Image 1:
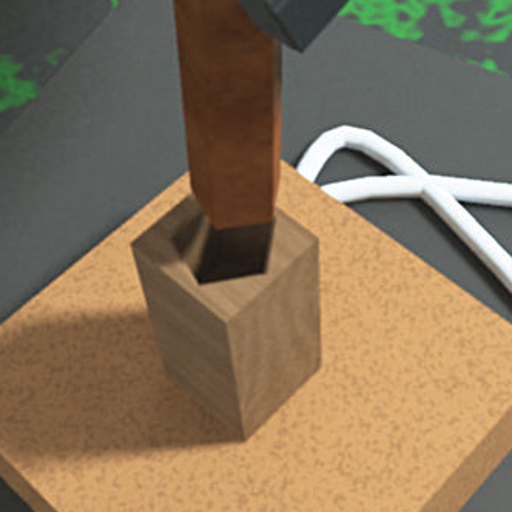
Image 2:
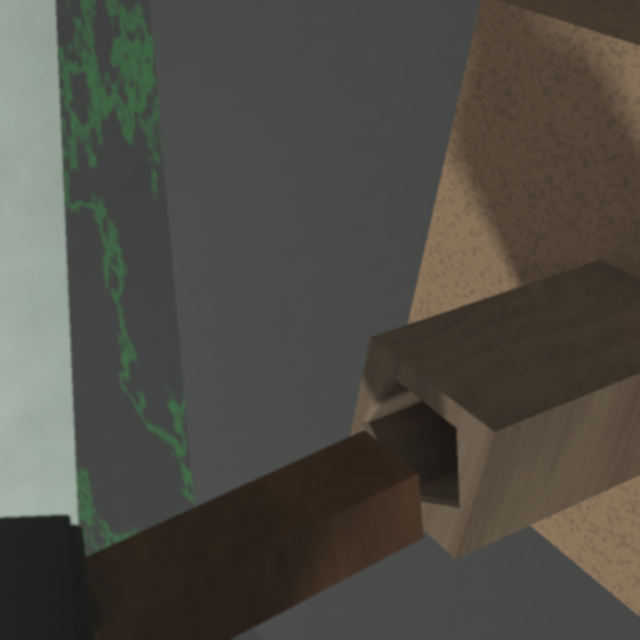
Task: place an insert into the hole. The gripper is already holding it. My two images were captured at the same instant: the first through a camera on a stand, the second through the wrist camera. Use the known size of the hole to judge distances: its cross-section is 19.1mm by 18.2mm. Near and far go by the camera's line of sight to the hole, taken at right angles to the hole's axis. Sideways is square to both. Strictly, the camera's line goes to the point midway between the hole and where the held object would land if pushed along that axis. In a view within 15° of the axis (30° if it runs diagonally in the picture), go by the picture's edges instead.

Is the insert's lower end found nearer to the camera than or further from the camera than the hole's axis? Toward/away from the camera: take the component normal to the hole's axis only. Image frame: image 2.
nearer

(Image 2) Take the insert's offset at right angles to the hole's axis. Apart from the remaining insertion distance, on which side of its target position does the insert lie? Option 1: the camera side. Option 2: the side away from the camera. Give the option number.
1

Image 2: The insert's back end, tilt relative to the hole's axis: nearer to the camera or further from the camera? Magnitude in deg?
1° nearer

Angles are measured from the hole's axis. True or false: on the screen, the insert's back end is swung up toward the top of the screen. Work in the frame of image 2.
False

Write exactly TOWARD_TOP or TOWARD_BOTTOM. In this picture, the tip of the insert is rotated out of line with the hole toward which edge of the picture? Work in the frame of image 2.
TOWARD_TOP
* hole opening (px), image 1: [224, 240]
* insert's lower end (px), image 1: [238, 194]
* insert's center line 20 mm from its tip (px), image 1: [235, 118]
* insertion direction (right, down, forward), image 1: [0.02, 0.58, 0.81]
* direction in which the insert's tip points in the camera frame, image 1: [-0.02, 0.61, 0.79]
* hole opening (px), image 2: [411, 446]
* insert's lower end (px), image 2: [382, 486]
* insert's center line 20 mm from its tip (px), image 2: [273, 540]
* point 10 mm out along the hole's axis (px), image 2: [359, 466]
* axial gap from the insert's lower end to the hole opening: 10 mm
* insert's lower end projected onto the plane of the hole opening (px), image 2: [434, 465]
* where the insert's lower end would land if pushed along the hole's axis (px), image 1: [241, 225]

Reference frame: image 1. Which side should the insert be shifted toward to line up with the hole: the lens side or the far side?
the lens side

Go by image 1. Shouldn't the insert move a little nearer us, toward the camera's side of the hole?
Yes
